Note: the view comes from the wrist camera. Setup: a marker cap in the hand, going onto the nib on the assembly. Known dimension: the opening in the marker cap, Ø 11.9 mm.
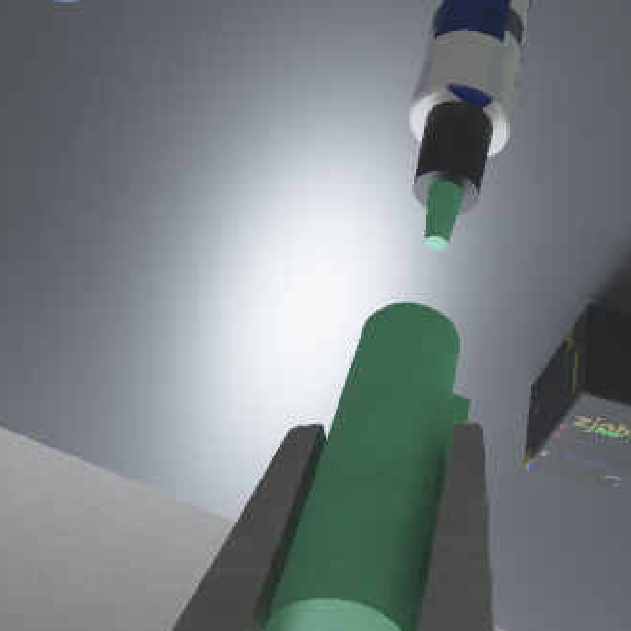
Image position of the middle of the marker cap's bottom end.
(411, 341)
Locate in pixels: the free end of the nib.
(435, 243)
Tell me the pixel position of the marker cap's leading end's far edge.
(403, 378)
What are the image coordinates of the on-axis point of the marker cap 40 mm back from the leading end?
(353, 570)
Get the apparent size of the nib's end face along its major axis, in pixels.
23 px
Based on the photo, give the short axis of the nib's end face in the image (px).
14 px
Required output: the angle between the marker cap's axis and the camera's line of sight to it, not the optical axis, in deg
39°
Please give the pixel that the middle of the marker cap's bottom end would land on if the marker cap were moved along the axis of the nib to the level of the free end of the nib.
(429, 252)
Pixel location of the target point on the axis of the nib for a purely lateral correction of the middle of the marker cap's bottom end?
(417, 332)
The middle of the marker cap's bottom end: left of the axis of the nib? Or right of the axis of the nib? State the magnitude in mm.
Left, 0.6 mm
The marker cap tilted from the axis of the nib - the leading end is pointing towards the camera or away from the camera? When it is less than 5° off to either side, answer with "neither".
Away
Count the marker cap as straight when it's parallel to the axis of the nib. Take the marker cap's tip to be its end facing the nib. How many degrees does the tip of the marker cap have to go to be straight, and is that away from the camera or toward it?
17°, toward the camera
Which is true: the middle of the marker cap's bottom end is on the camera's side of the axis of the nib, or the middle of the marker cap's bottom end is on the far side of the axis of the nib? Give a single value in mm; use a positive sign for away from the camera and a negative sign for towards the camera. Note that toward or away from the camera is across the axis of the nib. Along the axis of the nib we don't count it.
2.4
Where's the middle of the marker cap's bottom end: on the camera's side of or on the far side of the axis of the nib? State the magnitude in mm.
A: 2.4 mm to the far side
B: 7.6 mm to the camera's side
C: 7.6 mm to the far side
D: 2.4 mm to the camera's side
A
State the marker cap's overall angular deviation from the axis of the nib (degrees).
17°
